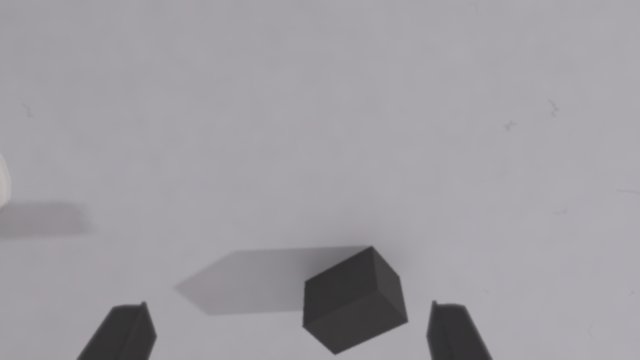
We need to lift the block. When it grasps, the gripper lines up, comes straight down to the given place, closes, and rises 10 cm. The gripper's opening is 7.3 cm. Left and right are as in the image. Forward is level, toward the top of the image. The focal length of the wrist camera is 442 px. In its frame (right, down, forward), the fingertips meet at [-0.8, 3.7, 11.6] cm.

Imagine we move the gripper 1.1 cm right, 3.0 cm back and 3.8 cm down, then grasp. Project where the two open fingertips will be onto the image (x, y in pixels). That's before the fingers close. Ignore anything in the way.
[229, 291] and [426, 291]

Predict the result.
It's held firmly, and lifts cleanly.
